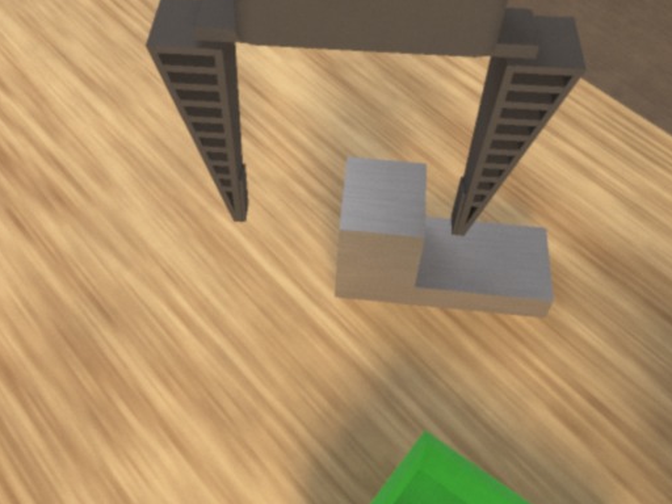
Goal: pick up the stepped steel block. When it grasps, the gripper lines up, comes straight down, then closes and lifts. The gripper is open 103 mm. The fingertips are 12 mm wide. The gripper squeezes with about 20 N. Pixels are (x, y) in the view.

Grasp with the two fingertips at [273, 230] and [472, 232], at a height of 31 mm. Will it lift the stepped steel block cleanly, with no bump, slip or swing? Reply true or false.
true
